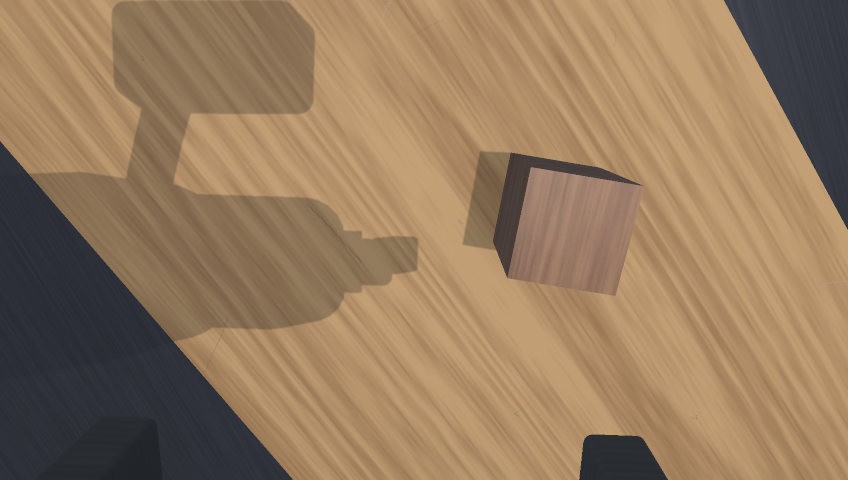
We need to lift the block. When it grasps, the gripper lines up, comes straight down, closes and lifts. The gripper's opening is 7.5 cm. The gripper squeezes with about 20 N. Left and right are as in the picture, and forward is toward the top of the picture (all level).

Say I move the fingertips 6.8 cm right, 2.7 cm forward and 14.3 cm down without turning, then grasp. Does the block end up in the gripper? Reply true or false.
true
